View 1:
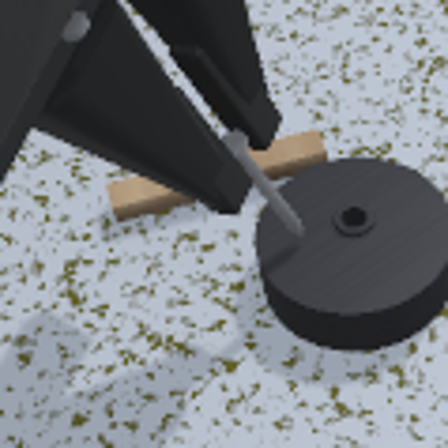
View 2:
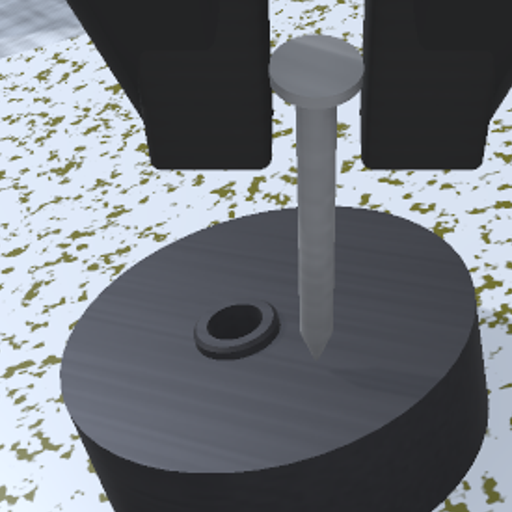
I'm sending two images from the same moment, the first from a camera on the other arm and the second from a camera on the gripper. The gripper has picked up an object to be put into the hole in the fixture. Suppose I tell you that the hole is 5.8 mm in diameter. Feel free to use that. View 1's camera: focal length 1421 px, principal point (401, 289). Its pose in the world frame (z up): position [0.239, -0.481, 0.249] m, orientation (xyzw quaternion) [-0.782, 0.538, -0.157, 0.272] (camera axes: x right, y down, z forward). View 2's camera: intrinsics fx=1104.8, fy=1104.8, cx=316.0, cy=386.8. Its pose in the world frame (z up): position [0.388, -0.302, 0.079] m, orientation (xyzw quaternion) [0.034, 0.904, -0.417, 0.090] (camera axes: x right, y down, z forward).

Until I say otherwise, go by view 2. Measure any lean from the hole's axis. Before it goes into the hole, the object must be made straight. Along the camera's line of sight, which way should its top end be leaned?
Away from the camera
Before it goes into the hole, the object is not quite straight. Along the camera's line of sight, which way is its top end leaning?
Toward the camera
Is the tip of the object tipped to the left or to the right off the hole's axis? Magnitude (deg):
8° left
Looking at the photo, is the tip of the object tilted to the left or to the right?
To the left.
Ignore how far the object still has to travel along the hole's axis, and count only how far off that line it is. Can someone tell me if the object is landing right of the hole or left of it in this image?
It's landing right of it.
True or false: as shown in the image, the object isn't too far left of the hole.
True
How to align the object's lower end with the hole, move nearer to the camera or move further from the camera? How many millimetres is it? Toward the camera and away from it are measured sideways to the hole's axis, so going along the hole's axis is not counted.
9.6 mm further
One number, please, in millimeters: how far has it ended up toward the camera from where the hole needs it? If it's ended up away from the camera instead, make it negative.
+9.6 mm
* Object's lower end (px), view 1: (303, 236)
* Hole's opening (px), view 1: (353, 217)
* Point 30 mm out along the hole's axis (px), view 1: (342, 120)
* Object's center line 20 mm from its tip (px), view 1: (262, 184)
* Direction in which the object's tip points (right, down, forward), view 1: [0.35, 0.49, 0.80]
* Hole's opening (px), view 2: (234, 321)
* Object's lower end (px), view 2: (316, 358)
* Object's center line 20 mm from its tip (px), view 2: (316, 208)
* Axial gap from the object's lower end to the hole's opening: 0.2 mm
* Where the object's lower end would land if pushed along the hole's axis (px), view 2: (316, 360)
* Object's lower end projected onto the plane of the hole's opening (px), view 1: (303, 237)
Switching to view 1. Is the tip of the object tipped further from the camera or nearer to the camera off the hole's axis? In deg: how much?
2° further
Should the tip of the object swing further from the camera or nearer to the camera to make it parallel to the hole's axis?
Nearer
